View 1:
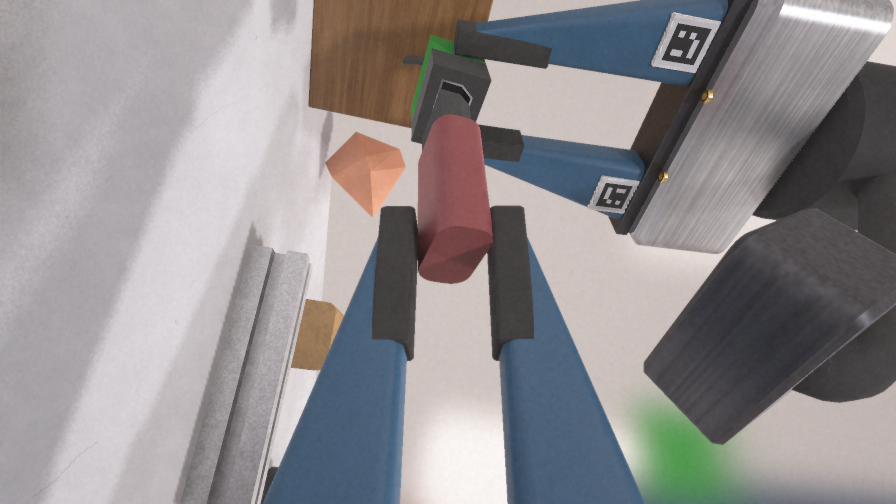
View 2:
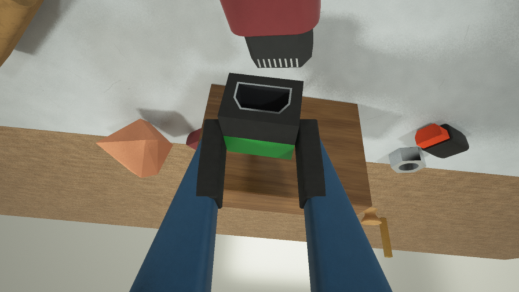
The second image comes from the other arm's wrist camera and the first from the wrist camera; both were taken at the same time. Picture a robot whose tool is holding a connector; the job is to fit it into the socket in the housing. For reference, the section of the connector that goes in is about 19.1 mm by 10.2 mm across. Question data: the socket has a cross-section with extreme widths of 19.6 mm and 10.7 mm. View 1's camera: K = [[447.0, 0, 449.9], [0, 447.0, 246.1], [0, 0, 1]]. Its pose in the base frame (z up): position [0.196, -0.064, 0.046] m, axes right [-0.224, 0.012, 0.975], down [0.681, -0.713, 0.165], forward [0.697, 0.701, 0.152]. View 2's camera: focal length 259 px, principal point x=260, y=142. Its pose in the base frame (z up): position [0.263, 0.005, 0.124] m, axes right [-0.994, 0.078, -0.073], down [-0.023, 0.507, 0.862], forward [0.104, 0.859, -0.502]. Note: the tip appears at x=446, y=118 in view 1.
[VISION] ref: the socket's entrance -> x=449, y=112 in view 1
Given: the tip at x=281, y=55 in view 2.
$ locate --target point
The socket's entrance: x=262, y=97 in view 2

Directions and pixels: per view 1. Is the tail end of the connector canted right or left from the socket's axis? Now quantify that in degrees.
2° left
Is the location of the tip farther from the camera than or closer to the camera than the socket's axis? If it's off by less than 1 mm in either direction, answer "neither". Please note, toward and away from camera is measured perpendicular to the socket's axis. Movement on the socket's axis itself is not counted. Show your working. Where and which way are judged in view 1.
View 1: tip at x=446, y=118, socket at x=449, y=112
View 2: tip at x=281, y=55, socket at x=262, y=97
Let g be the gap along the axis, d the offset away from view 1's camera, and s the offset to the right in view 1
s ≈ -1.3 mm
In view 1 it looks 1.7 mm out along the axis: 0.43 g + 0.9 d + 0.01 s = 1.7
In view 2 it looks 13.0 mm out along the axis: 0.6 g - 0.21 d - 0.77 s = 13.0
Solving: g = 17.7 mm, d = -6.6 mm
Final answer: closer
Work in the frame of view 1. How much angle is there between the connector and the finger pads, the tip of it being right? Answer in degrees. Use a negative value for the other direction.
-2
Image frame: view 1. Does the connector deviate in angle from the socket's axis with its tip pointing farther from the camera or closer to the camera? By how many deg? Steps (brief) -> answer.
If it were straight, the connector would be seen about 26° from end-on
It's seen about 37° from end-on
Its tail end leans 37 - 26 = 11° farther from the camera, so its tip points closer to the camera
Final answer: 11° closer
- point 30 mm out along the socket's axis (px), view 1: x=455, y=157
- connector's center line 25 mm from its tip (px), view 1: x=449, y=175
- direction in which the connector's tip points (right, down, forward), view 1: [-0.04, -0.80, 0.60]
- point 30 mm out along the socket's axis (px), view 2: x=261, y=29
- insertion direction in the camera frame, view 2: [0.01, 0.45, 0.89]
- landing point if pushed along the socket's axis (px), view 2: x=278, y=91
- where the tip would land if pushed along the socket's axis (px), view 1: x=443, y=94
